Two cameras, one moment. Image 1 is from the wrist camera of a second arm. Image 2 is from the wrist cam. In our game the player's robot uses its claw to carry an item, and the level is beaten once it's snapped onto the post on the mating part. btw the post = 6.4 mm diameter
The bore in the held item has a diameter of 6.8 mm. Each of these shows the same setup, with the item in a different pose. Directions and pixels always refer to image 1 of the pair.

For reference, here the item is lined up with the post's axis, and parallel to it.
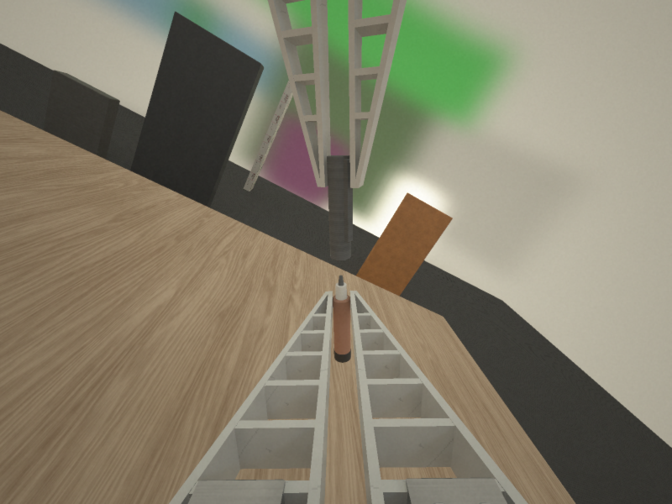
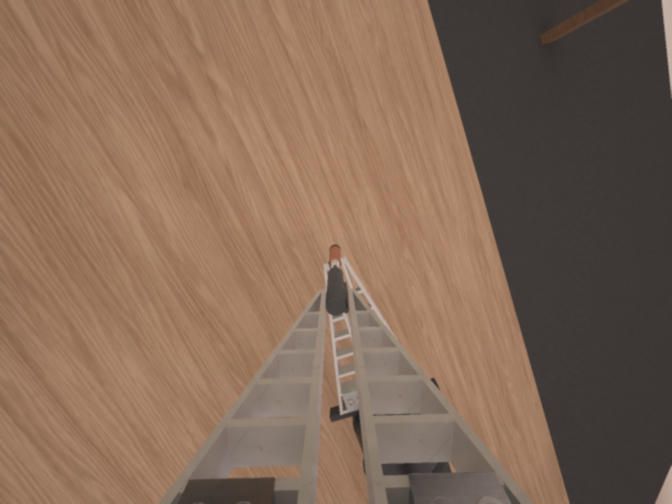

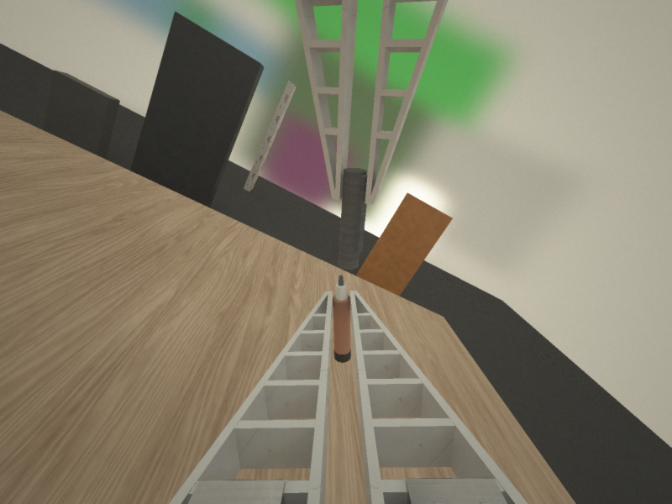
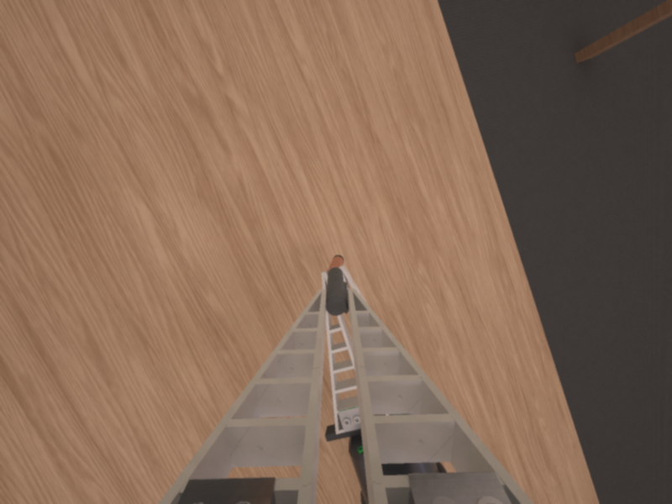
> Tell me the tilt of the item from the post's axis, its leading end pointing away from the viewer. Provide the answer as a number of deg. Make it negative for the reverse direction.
+6
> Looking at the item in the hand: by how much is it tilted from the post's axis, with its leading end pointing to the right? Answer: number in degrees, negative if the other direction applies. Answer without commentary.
-4
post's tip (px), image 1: (340, 275)
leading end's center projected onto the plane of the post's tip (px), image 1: (348, 273)

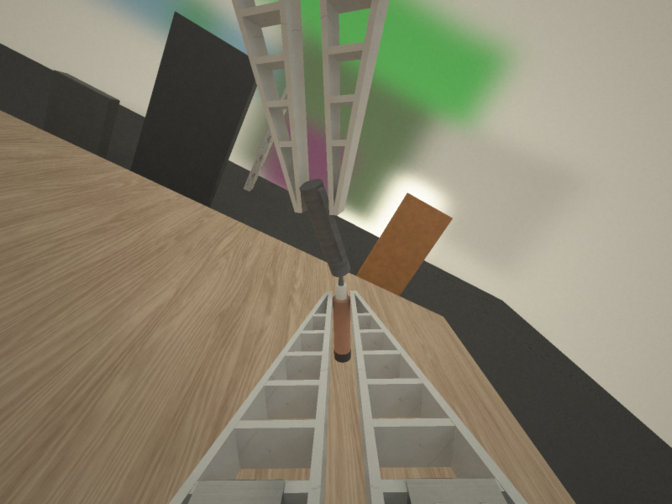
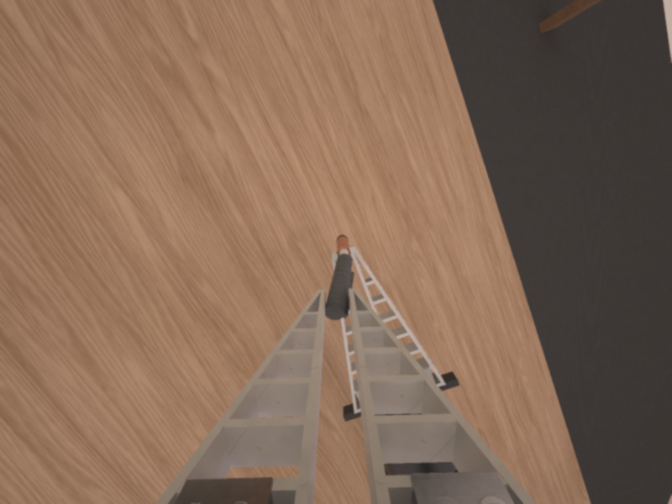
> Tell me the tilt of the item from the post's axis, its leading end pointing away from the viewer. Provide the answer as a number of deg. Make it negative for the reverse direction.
+13
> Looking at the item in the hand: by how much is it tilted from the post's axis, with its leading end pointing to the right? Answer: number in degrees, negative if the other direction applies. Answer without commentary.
+14
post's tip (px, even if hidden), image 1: (340, 275)
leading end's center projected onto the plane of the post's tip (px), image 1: (341, 276)

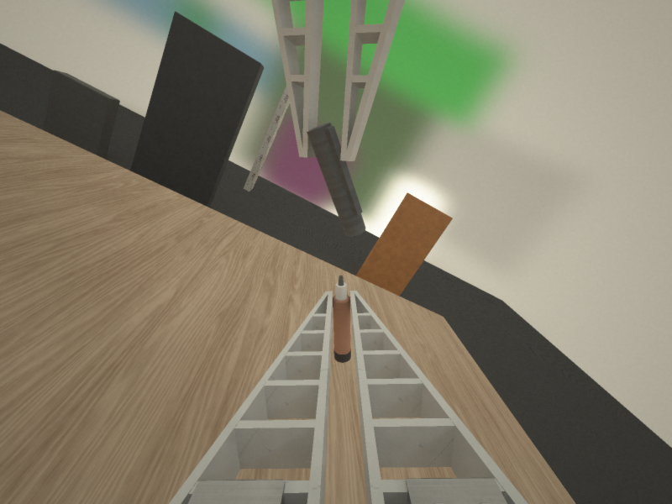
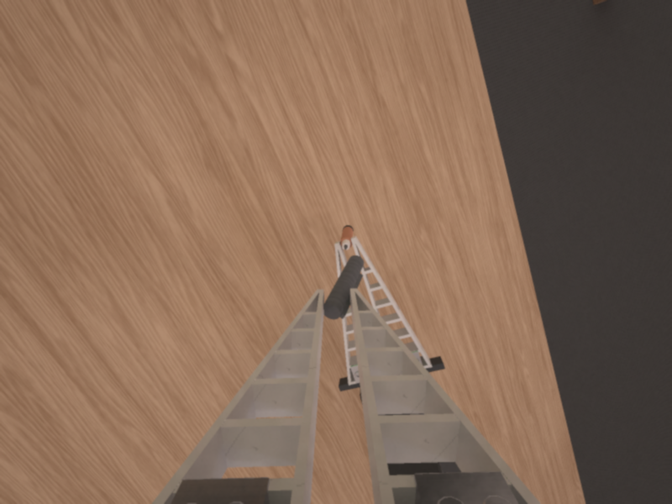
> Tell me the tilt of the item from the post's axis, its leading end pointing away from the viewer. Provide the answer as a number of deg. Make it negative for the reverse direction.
+8
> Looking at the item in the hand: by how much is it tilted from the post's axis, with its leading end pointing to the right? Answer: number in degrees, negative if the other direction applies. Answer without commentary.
+18
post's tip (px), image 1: (340, 275)
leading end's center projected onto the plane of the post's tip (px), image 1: (355, 278)
